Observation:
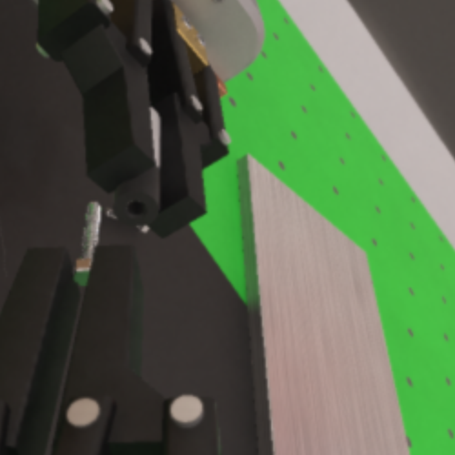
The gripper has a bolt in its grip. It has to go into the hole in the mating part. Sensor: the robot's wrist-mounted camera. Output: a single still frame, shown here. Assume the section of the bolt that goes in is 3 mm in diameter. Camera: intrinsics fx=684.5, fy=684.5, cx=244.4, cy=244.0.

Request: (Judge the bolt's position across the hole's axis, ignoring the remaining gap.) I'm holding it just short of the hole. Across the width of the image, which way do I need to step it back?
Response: To the right.
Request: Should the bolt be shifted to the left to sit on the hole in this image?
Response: No
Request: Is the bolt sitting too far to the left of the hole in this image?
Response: Yes
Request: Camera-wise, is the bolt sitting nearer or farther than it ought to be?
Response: nearer
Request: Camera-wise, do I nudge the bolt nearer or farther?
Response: farther
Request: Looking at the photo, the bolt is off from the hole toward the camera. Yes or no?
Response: Yes
